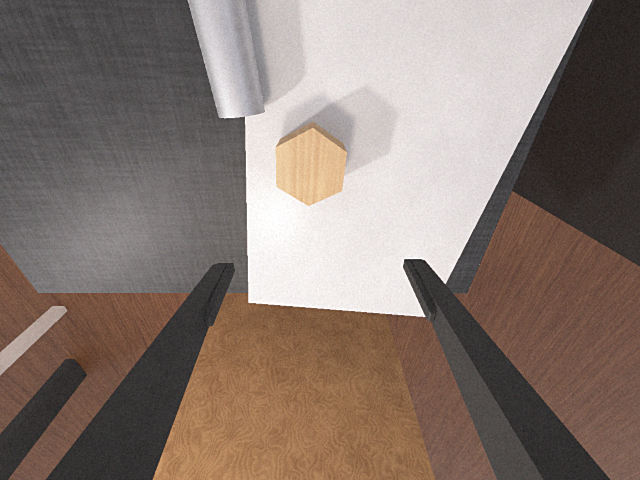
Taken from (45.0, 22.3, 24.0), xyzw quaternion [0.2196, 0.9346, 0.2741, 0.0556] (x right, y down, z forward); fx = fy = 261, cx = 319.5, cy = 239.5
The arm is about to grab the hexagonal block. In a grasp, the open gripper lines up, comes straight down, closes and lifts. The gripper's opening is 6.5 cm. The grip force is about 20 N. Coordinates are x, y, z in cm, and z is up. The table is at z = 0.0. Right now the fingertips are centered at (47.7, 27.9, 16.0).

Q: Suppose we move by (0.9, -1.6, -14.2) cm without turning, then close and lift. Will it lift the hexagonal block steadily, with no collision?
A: No

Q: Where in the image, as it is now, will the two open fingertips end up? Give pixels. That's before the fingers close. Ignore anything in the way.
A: (258, 148) and (337, 147)

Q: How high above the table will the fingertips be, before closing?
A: 1.8 cm

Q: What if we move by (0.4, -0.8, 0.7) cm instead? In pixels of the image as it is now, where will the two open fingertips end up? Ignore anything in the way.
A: (206, 267) and (390, 263)

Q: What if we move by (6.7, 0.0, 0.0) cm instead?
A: (109, 320) and (256, 317)
